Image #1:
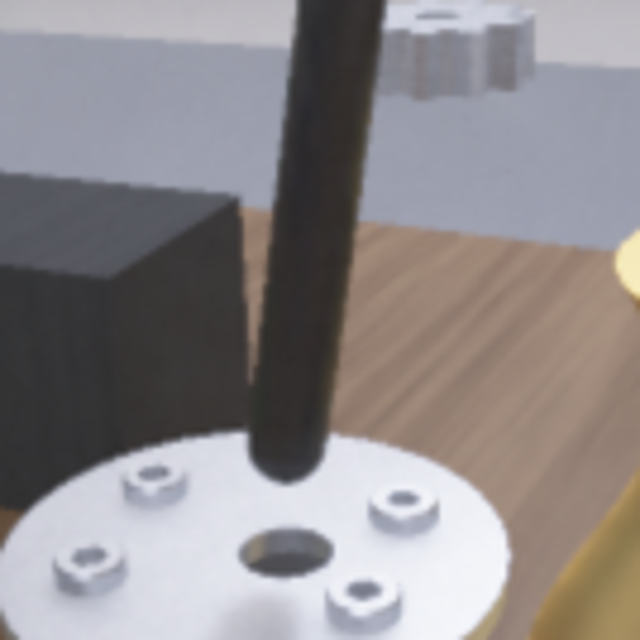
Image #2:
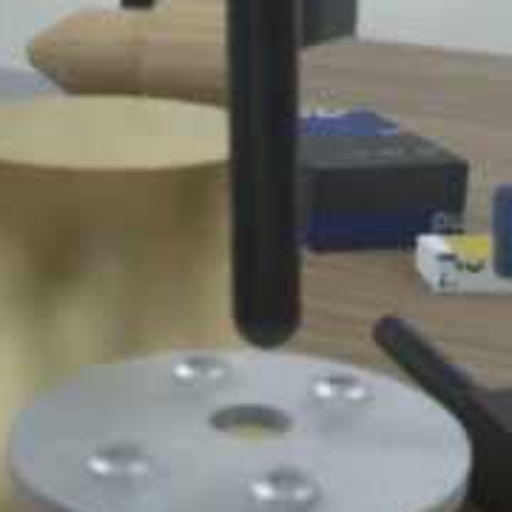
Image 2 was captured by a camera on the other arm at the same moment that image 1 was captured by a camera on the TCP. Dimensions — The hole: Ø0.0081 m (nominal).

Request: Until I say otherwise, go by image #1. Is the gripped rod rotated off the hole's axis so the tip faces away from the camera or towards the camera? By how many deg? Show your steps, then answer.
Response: If it were straight, the gripped rod would be seen about 62° from end-on
It's seen about 65° from end-on
Its back end leans 65 - 62 = 3° away from the camera, so its tip points towards the camera
Final answer: towards, 3°
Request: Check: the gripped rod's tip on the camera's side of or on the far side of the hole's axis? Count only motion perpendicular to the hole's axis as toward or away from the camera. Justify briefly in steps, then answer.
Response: Image #1: tip at (281, 480), hole at (286, 552)
Image #2: tip at (267, 348), hole at (251, 420)
Let g be the gap along the axis, d the offset away from image #1's camera, and s the offset to the right in image #1
s ≈ -0.1 mm
In image #1 it looks 5.6 mm out along the axis: 0.86 g + 0.52 d = 5.6
In image #2 it looks 1.2 mm across the axis (right is positive): -1.0 d - 0.06 s = 1.2
Solving: g = 7.2 mm, d = -1.2 mm
Final answer: camera's side
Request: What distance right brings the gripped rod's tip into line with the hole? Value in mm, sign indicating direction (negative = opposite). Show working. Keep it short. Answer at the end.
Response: Tip at (281, 480), hole at (286, 552)
Gap along the axis ≈ 7.3 mm
Pushed straight in, it lands at (285, 559)
Its miss has a component of 0.9 px left
Scale that way ≈ 12.15 px/mm
Offset = 0.9 / 12.15 = 0.1 mm
Final answer: 0.1
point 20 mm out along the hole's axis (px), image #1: (275, 326)
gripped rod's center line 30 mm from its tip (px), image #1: (328, 108)
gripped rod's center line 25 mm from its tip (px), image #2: (262, 70)
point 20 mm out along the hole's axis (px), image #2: (259, 214)
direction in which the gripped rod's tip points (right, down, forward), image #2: [0.01, 0.97, 0.23]
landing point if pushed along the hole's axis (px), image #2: (264, 421)
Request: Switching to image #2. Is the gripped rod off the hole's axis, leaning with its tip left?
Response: no
